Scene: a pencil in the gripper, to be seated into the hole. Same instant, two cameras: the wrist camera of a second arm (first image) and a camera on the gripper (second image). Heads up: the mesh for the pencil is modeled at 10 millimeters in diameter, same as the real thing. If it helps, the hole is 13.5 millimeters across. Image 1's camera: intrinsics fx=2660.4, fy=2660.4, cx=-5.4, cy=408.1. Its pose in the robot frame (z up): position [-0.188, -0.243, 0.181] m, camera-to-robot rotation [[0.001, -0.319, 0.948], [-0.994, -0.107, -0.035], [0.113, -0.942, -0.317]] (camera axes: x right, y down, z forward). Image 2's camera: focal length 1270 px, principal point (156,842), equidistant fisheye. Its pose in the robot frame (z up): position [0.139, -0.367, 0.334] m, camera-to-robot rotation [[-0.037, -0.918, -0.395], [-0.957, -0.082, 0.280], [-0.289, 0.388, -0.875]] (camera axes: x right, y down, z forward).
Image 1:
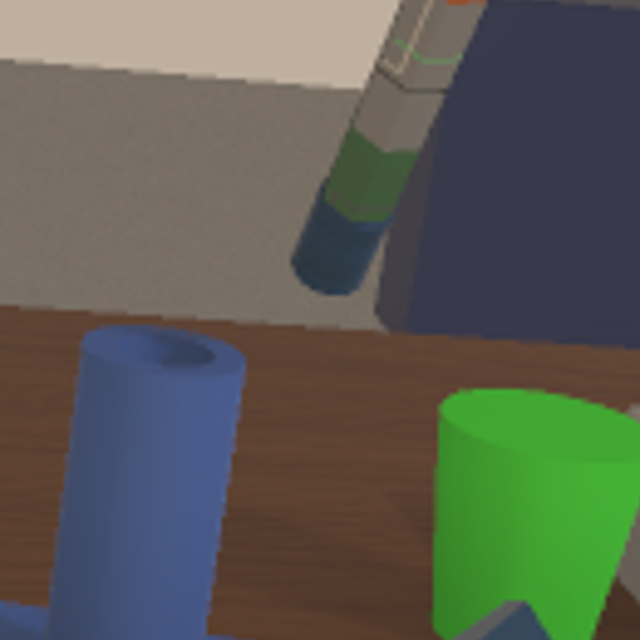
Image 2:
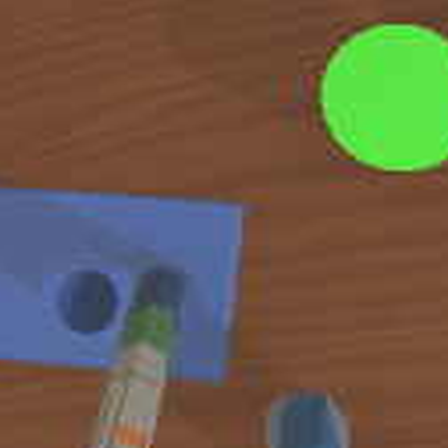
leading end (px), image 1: (325,272)
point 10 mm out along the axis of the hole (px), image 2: (70,301)
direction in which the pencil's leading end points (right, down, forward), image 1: [-0.19, 0.62, 0.76]
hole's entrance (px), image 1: (164,350)
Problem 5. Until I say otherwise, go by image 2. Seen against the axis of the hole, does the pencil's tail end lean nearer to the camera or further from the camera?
nearer
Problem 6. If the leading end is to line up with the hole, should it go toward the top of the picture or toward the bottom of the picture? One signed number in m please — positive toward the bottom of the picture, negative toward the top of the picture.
0.003
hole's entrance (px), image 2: (87,302)
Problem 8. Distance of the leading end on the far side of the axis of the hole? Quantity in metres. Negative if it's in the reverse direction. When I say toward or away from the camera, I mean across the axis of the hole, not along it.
-0.019
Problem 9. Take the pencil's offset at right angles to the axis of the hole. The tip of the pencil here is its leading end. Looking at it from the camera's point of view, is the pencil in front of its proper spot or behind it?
front
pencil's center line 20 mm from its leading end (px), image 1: (371,166)
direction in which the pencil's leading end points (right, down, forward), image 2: [0.13, -0.82, 0.56]
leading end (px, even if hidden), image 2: (161,287)
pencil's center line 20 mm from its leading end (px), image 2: (147,342)
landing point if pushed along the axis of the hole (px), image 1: (311,362)
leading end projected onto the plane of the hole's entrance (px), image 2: (179,288)
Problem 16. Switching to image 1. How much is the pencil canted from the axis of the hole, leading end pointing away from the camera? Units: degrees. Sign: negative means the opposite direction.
31
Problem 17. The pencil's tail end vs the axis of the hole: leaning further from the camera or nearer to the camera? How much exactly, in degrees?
31° nearer
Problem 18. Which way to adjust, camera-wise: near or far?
Near.
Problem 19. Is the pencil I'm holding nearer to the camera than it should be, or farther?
It's farther than it should be.
